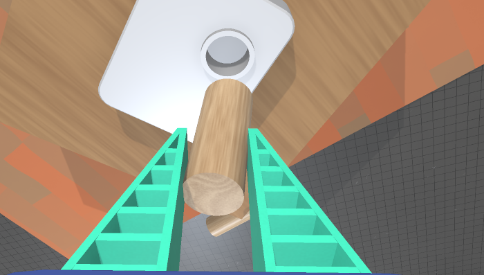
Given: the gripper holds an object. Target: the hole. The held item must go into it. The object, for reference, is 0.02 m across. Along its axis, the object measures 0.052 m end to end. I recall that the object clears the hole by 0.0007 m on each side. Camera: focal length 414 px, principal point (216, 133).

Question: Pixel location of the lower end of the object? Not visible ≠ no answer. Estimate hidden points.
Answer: (228, 99)
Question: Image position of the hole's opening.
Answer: (227, 56)
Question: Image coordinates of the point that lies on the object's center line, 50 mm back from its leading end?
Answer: (213, 189)
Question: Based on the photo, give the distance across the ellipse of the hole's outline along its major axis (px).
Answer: 44 px
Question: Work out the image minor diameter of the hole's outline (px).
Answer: 40 px
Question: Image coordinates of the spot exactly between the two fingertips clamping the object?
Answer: (217, 143)
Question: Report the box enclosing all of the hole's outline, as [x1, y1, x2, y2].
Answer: [205, 36, 249, 76]
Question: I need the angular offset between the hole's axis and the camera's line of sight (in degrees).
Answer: 25 deg
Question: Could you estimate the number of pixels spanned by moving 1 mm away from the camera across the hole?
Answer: 1.9
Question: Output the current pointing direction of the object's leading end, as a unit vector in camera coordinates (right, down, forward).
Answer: [0.12, -0.64, 0.76]
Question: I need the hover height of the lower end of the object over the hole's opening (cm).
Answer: 4.05 cm
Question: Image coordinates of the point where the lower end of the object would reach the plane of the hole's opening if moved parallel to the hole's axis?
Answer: (227, 56)
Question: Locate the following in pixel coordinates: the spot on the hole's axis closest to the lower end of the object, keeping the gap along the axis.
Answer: (229, 99)
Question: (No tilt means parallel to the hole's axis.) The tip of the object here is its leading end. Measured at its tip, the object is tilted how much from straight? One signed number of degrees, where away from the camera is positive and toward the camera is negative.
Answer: -4°
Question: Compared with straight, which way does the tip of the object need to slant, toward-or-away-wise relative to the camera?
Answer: Away from the camera
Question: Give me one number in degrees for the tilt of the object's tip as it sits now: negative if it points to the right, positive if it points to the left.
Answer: -7°
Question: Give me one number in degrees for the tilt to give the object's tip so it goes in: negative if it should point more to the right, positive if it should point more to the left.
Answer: +7°
